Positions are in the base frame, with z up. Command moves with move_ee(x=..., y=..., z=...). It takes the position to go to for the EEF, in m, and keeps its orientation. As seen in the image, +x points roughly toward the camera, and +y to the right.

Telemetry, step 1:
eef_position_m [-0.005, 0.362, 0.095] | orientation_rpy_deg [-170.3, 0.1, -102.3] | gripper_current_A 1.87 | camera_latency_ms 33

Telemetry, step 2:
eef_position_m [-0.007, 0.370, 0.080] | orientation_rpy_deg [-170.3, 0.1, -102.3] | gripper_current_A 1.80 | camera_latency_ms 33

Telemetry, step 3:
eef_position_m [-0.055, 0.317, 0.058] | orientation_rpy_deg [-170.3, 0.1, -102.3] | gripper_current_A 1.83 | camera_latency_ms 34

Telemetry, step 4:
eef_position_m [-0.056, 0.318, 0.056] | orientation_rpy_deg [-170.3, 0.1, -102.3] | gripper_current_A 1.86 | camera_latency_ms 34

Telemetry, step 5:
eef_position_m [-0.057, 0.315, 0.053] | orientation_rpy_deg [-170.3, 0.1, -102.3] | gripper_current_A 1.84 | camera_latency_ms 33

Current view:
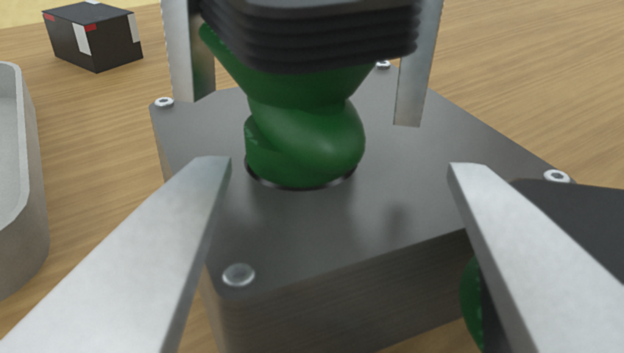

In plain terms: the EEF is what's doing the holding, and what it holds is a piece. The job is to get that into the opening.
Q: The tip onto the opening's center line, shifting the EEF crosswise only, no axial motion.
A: move_ee(x=-0.058, y=0.315, z=0.053)
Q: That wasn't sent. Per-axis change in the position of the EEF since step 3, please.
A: [-0.002, -0.002, -0.005]
